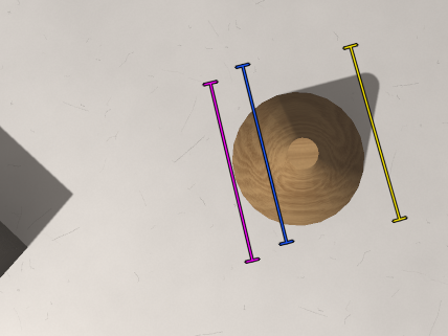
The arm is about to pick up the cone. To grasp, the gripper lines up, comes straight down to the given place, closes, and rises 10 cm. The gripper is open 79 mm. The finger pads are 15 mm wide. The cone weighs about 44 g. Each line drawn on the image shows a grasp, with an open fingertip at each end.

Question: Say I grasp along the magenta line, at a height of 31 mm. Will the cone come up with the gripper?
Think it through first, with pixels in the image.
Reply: Open fingertips: (210, 83) and (252, 260)
Way in: clear.
Between the pads: nothing. They close 7 mm to the side of it.
Answer: No.
